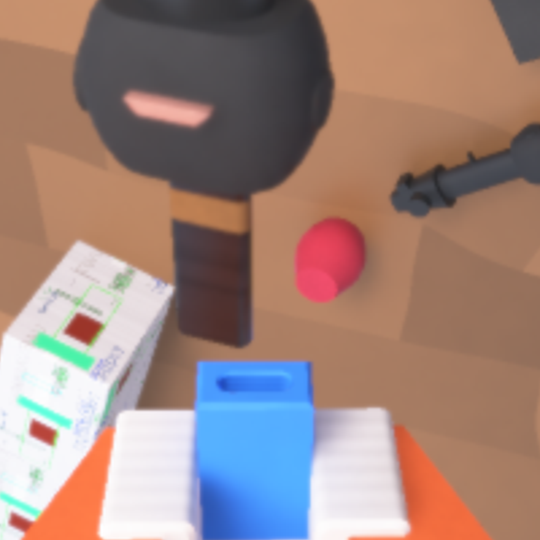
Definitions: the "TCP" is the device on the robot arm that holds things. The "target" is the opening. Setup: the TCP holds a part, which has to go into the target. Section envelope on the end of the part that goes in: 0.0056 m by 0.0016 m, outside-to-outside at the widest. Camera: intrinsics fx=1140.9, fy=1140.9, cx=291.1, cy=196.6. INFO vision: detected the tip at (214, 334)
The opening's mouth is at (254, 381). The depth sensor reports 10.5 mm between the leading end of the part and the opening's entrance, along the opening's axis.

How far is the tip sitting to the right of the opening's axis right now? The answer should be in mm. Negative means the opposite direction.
-3.0
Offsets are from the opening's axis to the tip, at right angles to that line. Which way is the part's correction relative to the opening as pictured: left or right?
Right
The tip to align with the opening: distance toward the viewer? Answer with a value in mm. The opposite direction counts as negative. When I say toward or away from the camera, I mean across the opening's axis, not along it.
-5.5
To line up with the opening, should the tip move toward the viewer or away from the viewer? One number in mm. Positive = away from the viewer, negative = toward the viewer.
5.5
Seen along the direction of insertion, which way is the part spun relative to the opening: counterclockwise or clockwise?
It's spun clockwise.
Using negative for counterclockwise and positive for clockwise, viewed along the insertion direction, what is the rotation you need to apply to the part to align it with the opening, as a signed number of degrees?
-20.2°
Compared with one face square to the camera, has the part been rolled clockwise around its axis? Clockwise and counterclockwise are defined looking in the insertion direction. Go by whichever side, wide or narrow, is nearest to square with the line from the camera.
Yes
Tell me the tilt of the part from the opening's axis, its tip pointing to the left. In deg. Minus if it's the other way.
0.0
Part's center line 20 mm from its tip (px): (207, 91)
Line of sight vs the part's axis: 46.7 degrees
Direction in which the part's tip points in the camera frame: [-0.02, 0.80, 0.59]
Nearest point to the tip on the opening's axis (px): (254, 282)
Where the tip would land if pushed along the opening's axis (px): (217, 434)
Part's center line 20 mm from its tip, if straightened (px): (207, 91)
